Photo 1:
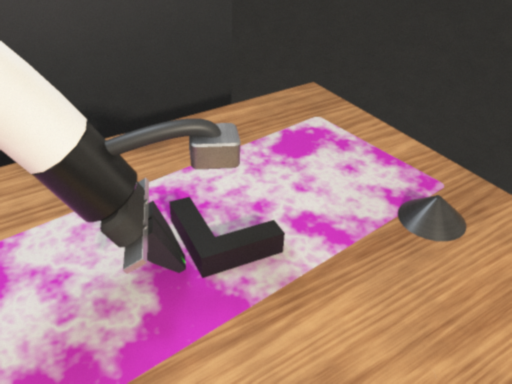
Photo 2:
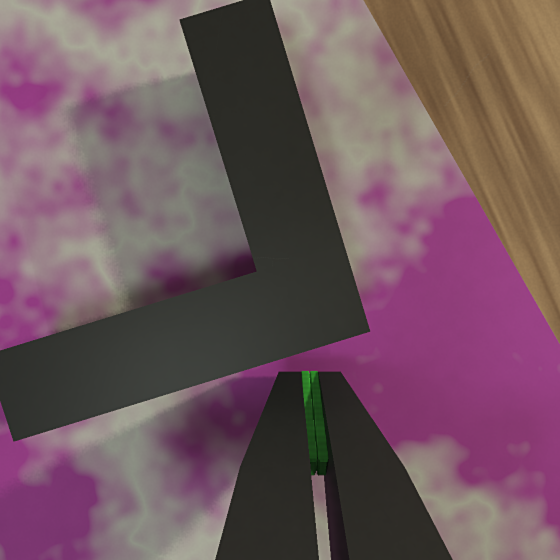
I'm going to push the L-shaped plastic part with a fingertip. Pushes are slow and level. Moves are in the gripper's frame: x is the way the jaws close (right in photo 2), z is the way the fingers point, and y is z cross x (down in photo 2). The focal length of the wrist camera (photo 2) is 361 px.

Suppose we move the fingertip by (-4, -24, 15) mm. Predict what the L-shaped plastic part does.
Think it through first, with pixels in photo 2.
The push goes from (308, 378) to (294, 280).
In photo 2, it goes mostly up.
The center of mass is at (220, 259). Projected to the push's height, it's at (224, 260).
The push's line passes right of the center of mass.
Pushing up, right of the center of mass, turns it counterclockwise.
Answer: It slides, and turns counterclockwise by about 15° (seen from above).
